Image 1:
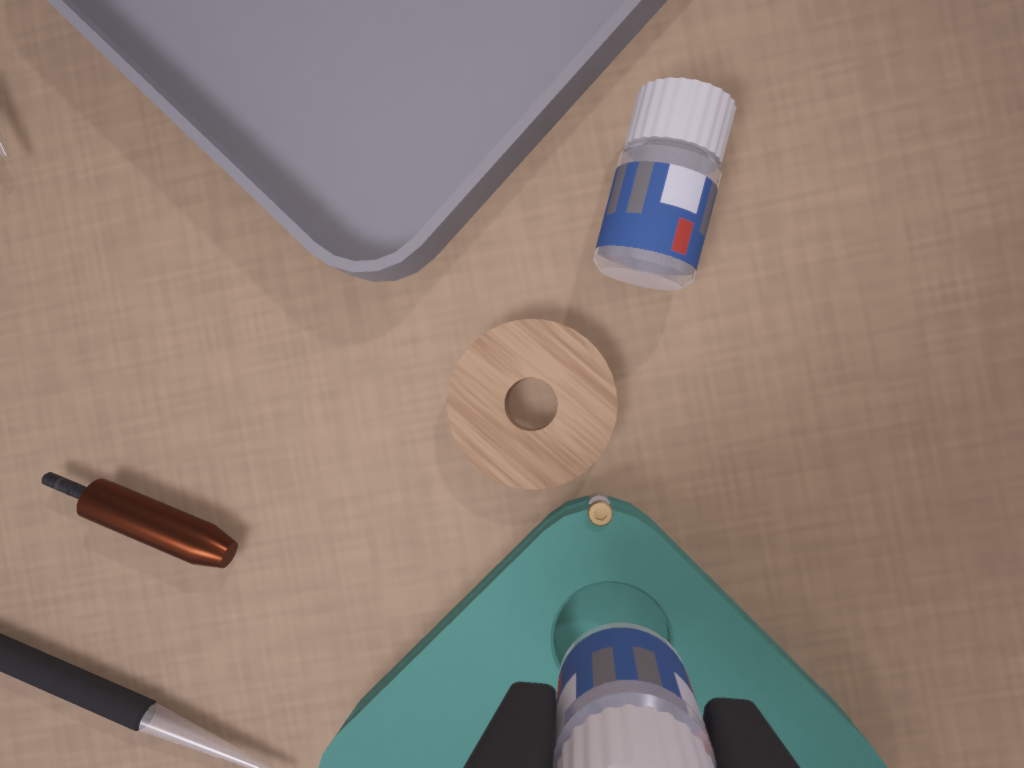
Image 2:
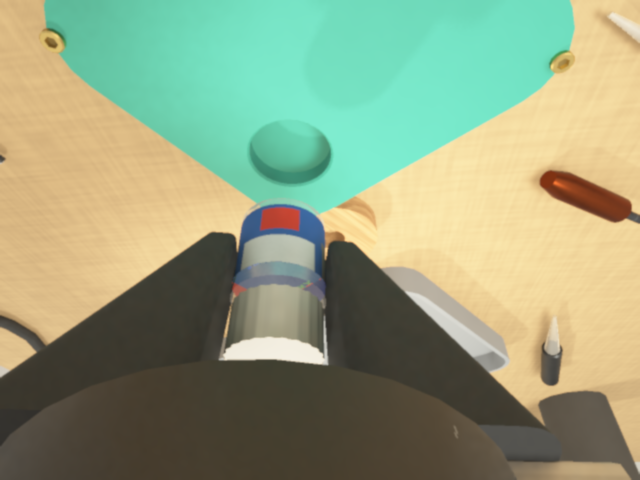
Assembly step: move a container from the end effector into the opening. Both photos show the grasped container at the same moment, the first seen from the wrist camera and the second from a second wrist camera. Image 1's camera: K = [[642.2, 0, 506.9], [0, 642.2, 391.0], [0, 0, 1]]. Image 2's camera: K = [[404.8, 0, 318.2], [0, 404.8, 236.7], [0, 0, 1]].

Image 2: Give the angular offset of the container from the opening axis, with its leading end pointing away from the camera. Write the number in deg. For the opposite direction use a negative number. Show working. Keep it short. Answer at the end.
If it were straight, the container would be seen about 50° from end-on
It's seen about 48° from end-on
Its tail end leans 50 - 48 = 2° towards the camera, so its leading end points away from the camera
=> 2

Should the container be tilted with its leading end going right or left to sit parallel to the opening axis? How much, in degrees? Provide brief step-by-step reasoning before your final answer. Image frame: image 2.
Leading end at (284, 222)
30 mm back along its center line: (277, 321)
If it were straight, that would be at (276, 323)
The difference has a component of 0.0 px right
At about 4.47 px/mm, that's 0.0 / 4.47 = 0.0 mm
Its tail end leans asin(0.0 / 30) = 0° that way
=> 0°

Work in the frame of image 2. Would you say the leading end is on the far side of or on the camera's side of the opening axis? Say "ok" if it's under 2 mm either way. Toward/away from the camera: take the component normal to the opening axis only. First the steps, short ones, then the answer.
Image 2: leading end at (284, 222), opening at (290, 156)
Image 1: leading end at (621, 679), opening at (611, 642)
Let g be the gap along the axis, d the offset away from image 2's camera, and s the offset to the right in image 2
s ≈ -0.5 mm
In image 2 it looks 17.7 mm out along the axis: 0.65 g + 0.76 d = 17.7
In image 1 it looks 6.2 mm out along the axis: 0.38 g - 0.92 d - 0.14 s = 6.2
Solving: g = 23.6 mm, d = 3.1 mm
=> Far side
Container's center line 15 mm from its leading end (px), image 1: (628, 728)
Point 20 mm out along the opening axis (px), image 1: (617, 686)
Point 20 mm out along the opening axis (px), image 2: (287, 204)
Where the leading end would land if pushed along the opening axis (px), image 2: (288, 163)
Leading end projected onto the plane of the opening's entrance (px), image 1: (614, 628)

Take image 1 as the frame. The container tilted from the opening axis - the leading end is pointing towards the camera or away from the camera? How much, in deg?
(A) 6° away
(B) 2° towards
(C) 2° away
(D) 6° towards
B

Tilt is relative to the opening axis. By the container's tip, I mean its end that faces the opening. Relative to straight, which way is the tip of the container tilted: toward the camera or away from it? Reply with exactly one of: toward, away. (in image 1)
toward
